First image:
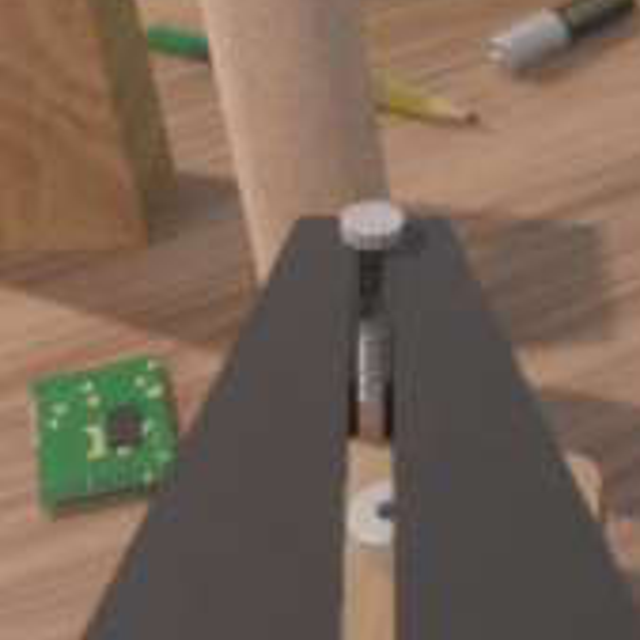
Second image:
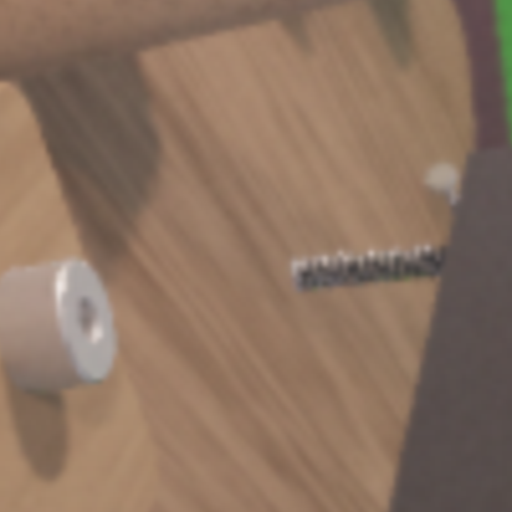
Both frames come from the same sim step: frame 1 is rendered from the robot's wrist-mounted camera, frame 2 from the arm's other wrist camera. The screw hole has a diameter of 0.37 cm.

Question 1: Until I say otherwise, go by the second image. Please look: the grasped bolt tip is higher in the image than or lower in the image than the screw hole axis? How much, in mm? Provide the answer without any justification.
Higher, 0.5 mm
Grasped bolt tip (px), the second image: (294,275)
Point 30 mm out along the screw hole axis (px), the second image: (410,257)
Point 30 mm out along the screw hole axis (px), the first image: (359,335)
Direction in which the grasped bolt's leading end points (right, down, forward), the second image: [-0.99, 0.12, 0.09]
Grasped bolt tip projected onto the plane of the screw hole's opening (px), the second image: (91,314)
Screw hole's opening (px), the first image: (390,509)
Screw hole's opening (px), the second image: (89,320)
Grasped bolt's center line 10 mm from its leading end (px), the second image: (409,264)
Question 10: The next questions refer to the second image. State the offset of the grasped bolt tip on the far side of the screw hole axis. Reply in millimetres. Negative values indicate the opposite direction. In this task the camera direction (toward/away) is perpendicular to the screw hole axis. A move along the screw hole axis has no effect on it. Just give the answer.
+0.7
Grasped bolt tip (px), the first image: (370,396)
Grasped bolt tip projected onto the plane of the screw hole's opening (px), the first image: (390,504)
